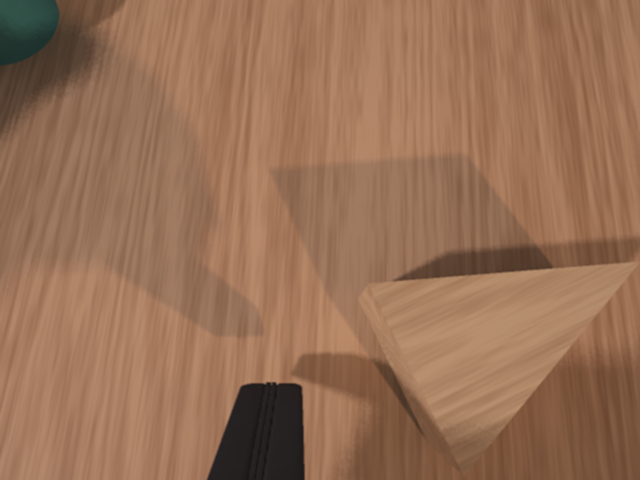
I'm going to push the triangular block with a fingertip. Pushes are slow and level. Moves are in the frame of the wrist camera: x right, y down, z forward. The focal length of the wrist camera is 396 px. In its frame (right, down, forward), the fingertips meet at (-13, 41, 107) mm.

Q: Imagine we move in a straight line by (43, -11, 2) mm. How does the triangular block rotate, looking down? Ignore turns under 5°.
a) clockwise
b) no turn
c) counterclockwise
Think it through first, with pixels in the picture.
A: The push goes from (272, 390) to (428, 348).
In the picture, it goes mostly right.
The center of mass is at (468, 336).
The push's line passes through the center of mass.
Pushing right, through the center of mass, slides it with almost no turn.
Answer: b

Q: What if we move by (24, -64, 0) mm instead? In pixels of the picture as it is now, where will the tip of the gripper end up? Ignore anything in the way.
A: (361, 155)

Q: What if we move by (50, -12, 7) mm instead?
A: (449, 340)
